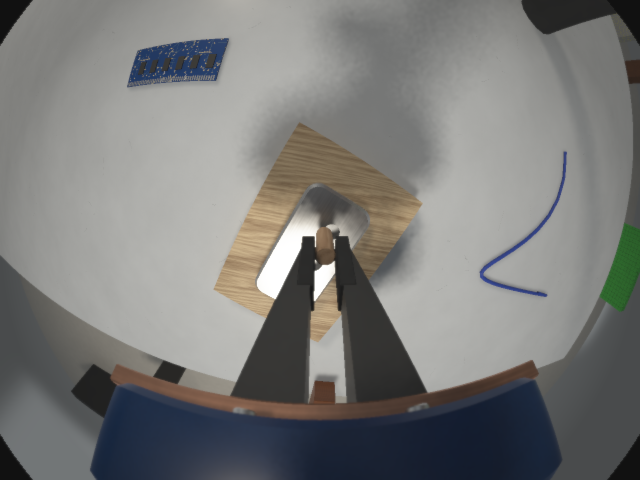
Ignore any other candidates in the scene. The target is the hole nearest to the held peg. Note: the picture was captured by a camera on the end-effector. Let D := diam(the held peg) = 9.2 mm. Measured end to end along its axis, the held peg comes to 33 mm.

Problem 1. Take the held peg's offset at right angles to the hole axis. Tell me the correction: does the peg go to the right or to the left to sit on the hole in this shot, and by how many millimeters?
To the right, 4.5 millimeters

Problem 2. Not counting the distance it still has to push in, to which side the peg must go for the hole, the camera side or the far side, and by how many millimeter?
To the far side, 1.3 mm.

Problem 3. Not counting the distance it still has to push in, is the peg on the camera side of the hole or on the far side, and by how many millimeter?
On the camera side, 1.3 mm.
